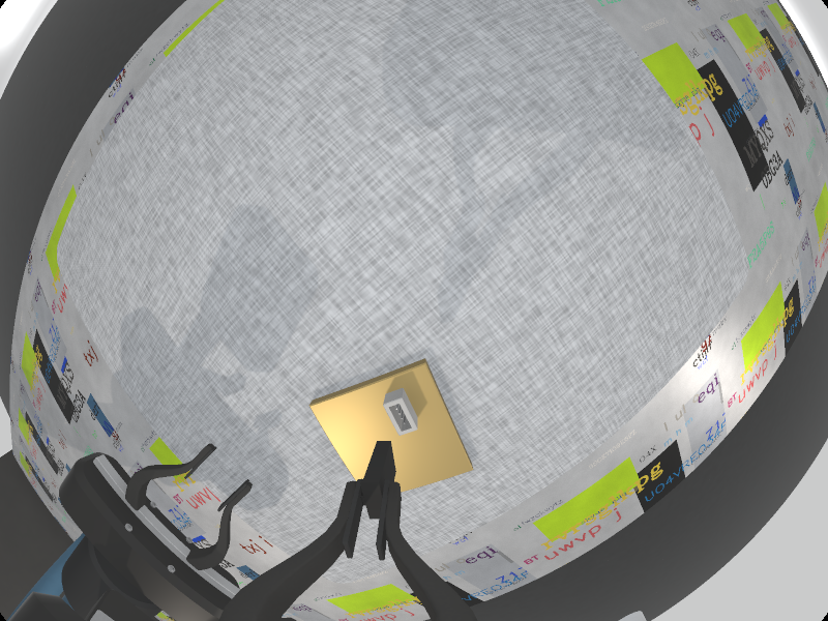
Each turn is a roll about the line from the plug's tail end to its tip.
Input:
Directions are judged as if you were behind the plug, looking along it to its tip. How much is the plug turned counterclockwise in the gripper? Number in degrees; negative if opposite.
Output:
4
